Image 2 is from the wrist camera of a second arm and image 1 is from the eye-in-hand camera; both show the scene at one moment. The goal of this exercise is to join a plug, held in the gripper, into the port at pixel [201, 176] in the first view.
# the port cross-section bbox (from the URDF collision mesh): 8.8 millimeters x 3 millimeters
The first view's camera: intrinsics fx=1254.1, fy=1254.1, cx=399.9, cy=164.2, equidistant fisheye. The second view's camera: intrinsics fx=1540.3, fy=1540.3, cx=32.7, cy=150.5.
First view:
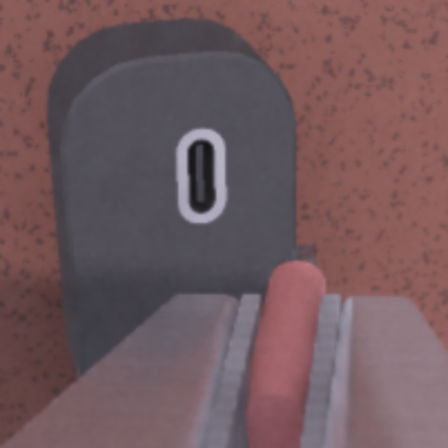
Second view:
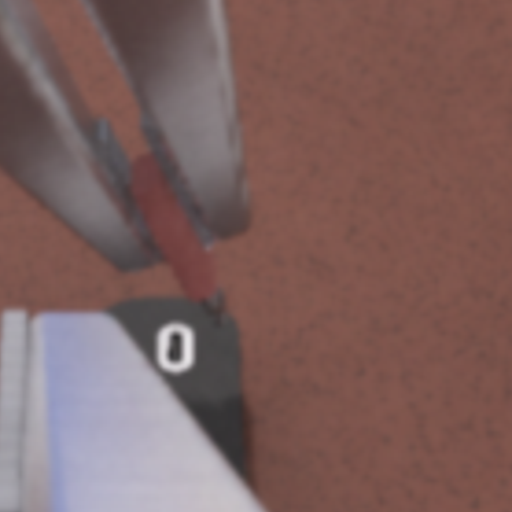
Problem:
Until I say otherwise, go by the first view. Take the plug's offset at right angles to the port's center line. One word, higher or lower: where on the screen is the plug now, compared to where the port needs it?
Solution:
lower

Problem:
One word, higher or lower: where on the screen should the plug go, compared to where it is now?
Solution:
higher

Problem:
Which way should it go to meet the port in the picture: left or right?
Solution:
Left

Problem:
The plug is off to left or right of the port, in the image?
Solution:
Right

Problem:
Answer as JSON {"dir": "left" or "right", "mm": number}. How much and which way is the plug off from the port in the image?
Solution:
{"dir": "right", "mm": 7.1}

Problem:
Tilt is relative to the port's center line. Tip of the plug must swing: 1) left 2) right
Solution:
1

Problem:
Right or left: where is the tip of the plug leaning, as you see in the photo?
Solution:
right
